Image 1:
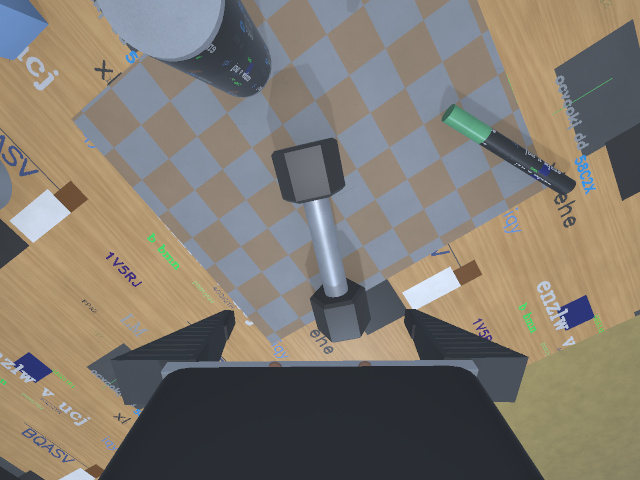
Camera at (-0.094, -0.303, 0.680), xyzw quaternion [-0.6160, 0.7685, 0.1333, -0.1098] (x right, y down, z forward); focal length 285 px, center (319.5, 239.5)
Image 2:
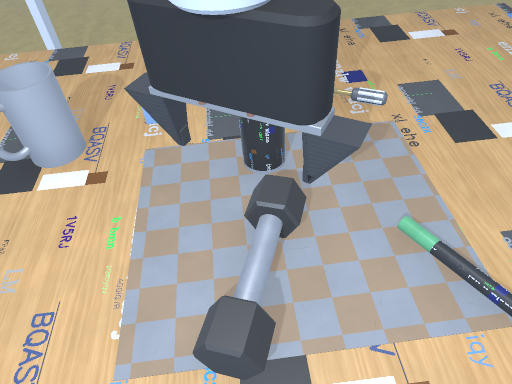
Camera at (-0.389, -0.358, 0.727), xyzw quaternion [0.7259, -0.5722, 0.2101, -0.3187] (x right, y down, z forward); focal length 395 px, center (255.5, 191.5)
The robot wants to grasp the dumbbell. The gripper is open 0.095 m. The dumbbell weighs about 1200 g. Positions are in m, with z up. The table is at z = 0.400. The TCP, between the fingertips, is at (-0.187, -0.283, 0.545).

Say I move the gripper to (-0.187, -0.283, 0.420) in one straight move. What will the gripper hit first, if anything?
Nothing

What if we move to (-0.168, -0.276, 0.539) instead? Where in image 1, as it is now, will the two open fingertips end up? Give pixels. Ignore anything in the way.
(216, 285) and (385, 284)

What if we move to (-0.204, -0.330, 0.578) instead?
(325, 372) and (531, 370)
